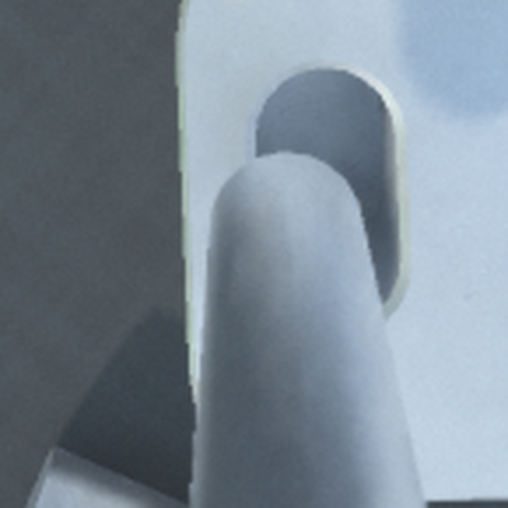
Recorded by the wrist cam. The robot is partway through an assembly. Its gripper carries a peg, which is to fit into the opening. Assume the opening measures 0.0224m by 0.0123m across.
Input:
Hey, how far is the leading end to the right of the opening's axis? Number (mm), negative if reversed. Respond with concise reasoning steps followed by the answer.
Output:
Leading end at (289,299), opening at (328,201)
Gap along the axis ≈ 15.2 mm
Pushed straight in, it lands at (286,226)
Its miss has a component of 43.5 px left
Scale that way ≈ 11.52 px/mm
Offset = 43.5 / 11.52 = 3.8 mm
Answer: -3.8
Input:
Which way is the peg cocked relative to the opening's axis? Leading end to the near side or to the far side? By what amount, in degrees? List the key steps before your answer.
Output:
If it were straight, the peg would be seen about 22° from end-on
It's seen about 20° from end-on
Its tail end leans 22 - 20 = 2° to the near side, so its leading end points to the far side
Answer: far side, 2 deg
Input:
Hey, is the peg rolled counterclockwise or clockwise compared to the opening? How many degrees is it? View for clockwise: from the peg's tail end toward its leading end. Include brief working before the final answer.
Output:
Across its leading end, its midline runs from (211,303) to (366,295)
Matched to the opening, that would run from (211,303) to (366,295)
So it's rolled about 0°
Answer: 0 deg
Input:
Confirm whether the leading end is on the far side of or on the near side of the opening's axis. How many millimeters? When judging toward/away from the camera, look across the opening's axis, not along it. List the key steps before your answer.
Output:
Leading end at (289,299), opening at (328,201)
Gap along the axis ≈ 15.2 mm
Pushed straight in, it lands at (286,226)
Its miss has a component of 22.2 px to the far side
Scale that way ≈ 11.71 px/mm
Offset = 22.2 / 11.71 = 1.9 mm
Answer: far side, 1.9 mm
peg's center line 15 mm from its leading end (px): (295,383)
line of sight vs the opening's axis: 19 deg
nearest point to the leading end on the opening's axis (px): (336,271)
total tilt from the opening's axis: 2 deg
